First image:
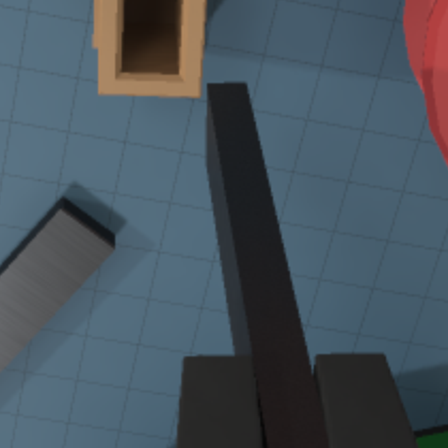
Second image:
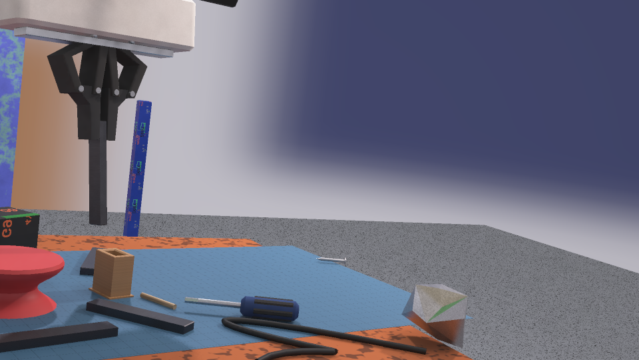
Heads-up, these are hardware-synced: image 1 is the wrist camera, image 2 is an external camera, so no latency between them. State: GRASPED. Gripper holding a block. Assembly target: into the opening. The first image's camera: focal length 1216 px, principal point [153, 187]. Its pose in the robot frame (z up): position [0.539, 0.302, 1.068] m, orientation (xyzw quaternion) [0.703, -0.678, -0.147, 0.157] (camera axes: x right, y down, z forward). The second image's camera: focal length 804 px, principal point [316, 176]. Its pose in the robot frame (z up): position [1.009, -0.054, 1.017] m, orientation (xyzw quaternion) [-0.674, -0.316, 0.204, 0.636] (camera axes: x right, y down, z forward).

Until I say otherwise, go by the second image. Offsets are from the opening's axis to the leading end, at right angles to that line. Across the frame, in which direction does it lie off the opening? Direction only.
left
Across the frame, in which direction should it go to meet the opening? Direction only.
right
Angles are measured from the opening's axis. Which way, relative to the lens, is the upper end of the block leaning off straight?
Away from the lens
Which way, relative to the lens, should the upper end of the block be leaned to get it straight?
Toward the lens
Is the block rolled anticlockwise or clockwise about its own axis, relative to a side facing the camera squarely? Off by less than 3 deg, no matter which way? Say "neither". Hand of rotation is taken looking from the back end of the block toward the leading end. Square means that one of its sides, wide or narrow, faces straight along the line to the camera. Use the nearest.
anticlockwise
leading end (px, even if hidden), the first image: [225, 122]
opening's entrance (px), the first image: [152, 23]
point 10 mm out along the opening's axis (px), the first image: [152, 41]
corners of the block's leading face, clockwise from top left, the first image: [209, 84], [242, 83], [240, 159], [208, 160]
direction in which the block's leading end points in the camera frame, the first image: [-0.04, -0.53, 0.84]
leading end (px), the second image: [98, 224]
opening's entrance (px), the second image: [115, 252]
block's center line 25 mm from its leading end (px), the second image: [97, 192]
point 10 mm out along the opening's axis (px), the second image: [116, 239]
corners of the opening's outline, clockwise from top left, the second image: [103, 250], [114, 249], [127, 254], [116, 255]
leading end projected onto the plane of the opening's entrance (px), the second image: [95, 250]
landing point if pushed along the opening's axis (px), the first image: [218, 78]
